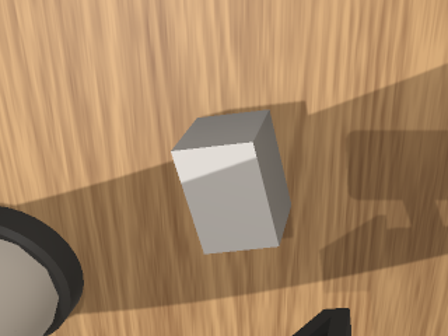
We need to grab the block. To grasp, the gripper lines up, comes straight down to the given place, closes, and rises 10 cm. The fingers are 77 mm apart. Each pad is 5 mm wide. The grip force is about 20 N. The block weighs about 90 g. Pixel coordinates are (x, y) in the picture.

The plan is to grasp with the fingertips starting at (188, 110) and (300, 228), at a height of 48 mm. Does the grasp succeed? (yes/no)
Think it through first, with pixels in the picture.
Way in: clear.
Between the pads: nothing. They close 5 mm short of it.
Answer: no
